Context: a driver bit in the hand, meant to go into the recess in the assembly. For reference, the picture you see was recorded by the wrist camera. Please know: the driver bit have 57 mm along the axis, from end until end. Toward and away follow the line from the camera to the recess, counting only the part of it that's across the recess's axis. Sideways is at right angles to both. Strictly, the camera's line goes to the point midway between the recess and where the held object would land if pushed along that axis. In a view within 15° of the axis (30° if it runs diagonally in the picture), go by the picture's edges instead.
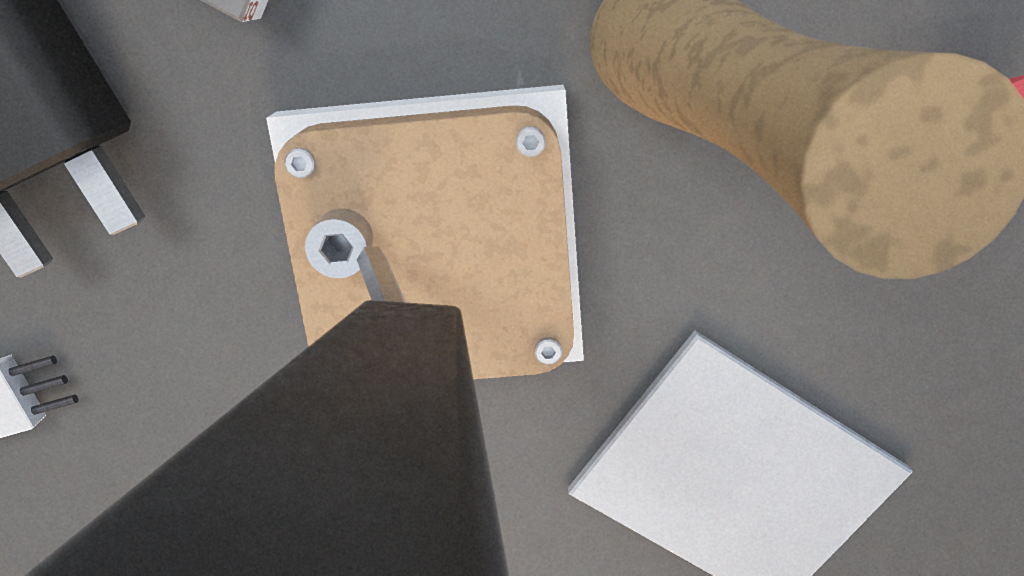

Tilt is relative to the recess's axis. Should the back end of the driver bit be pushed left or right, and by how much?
Left, 18°
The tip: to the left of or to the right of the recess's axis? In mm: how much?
Right, 6 mm
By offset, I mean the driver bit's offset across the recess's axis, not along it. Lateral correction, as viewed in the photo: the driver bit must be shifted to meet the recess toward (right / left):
Left
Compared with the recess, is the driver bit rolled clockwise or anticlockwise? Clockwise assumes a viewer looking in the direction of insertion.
Clockwise
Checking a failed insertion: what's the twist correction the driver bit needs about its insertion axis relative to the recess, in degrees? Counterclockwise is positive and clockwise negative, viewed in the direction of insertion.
9°
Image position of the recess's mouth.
(336, 249)
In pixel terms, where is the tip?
(371, 258)
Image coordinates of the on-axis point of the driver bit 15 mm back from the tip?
(385, 293)
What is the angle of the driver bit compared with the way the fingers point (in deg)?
19°
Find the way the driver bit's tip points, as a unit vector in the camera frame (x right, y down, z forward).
[-0.31, -0.43, 0.85]
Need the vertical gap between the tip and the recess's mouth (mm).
2 mm
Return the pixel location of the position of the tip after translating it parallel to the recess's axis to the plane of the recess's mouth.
(372, 254)
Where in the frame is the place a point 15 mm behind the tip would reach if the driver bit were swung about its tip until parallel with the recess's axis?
(356, 287)
